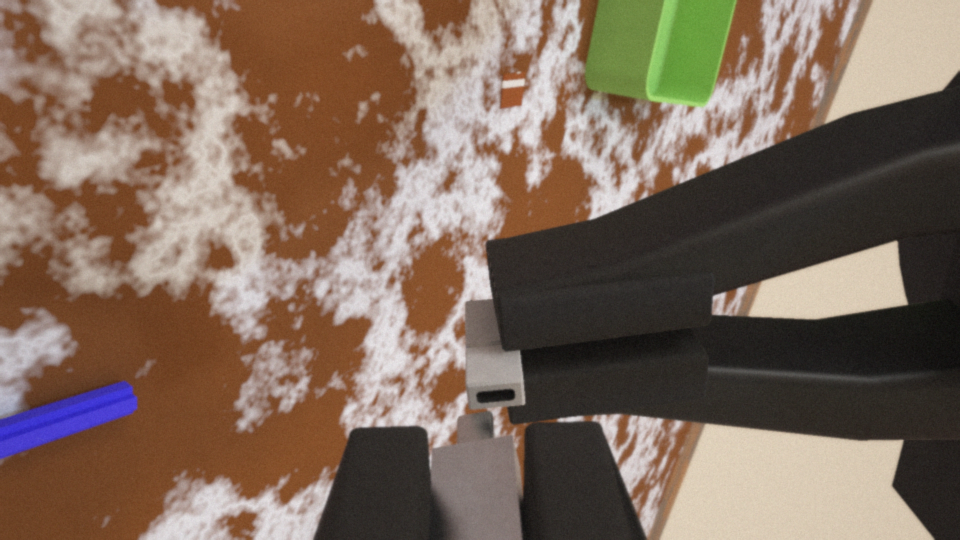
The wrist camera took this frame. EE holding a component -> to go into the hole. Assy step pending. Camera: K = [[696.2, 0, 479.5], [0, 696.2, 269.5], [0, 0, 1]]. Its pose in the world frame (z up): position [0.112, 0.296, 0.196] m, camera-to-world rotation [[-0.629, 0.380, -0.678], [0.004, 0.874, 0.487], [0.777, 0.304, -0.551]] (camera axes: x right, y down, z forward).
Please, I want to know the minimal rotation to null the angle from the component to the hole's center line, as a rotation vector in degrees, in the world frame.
[0, 0, 0]
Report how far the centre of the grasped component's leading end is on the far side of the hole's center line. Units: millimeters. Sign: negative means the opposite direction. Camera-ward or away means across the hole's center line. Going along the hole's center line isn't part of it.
3.8
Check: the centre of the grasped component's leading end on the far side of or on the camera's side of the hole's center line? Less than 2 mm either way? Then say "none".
Far side
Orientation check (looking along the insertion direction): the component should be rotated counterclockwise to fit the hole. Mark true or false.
False
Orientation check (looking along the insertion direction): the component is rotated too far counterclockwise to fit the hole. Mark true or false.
True
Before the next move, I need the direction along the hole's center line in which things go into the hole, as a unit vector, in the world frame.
[-0.76, 0.00, -0.65]
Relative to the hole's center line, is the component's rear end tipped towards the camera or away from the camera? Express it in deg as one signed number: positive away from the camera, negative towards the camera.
0
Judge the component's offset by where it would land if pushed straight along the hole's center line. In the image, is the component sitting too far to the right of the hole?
No
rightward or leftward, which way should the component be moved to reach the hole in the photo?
rightward
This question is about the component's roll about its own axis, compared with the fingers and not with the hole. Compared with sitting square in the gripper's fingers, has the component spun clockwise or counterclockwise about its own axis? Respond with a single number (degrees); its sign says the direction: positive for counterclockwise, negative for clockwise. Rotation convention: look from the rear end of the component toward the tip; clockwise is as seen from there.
10
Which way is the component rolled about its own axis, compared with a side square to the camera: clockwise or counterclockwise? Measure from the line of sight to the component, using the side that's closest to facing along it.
Counterclockwise
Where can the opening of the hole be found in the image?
(495,396)
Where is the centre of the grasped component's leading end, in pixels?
(475,418)
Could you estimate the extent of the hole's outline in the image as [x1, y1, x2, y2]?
[475, 388, 515, 403]
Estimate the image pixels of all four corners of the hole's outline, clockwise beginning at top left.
(475,391), (514,388), (515,400), (477,403)
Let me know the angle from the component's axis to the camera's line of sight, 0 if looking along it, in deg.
41
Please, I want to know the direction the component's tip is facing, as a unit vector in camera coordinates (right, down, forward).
[-0.02, -0.49, 0.87]
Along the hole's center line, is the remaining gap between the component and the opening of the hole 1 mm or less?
Yes
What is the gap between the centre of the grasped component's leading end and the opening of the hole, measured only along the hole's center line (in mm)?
0.1
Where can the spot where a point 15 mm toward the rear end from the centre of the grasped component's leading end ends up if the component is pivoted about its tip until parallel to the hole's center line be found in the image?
(477,496)
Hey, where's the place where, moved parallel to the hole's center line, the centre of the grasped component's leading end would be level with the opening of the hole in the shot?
(475,417)
